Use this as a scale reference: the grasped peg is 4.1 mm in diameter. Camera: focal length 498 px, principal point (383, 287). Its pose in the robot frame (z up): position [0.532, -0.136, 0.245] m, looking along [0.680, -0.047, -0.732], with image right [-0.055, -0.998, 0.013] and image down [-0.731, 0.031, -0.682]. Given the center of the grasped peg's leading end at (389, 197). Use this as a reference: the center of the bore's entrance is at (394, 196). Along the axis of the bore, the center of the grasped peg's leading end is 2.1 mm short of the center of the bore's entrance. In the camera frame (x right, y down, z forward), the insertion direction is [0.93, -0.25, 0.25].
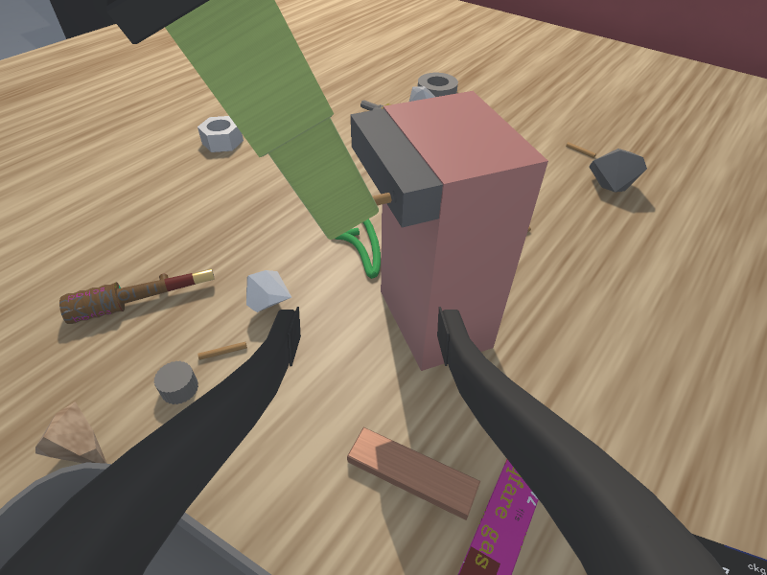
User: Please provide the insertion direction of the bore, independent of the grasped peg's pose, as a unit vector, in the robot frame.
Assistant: [0.30, -0.95, 0.00]

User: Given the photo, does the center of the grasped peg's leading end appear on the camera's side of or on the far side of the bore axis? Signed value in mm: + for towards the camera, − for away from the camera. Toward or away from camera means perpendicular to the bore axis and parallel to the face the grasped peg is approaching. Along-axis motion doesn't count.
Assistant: +0.1

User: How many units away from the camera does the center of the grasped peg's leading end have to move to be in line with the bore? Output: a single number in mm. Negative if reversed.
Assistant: +0.1

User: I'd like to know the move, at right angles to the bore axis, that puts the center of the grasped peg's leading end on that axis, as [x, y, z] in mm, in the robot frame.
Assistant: [0.0, 0.0, -0.1]

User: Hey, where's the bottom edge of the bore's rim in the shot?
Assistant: (395, 202)

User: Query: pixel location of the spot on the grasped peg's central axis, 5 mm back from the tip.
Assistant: (378, 200)

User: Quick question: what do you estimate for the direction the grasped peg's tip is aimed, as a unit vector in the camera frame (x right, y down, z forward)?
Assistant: [0.94, -0.25, 0.25]

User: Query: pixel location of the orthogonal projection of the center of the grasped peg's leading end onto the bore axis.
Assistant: (389, 197)

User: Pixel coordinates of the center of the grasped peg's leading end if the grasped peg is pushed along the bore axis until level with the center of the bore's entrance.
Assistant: (394, 196)
